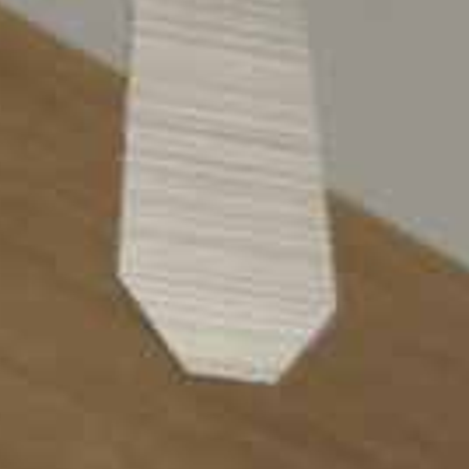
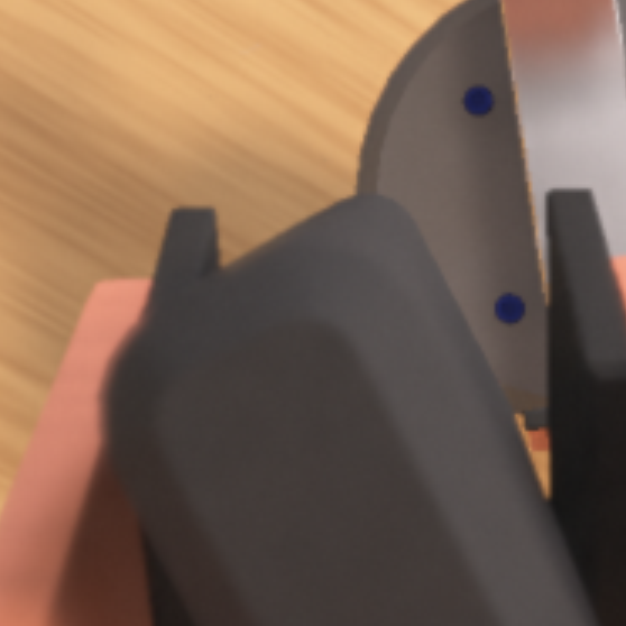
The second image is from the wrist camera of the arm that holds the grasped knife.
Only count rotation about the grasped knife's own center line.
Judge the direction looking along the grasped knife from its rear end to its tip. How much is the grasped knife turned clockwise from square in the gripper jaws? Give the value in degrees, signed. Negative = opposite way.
-25

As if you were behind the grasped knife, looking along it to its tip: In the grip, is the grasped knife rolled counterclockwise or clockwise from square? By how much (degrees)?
25° counterclockwise

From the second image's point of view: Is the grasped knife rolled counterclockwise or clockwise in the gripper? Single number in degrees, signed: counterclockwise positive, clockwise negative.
25
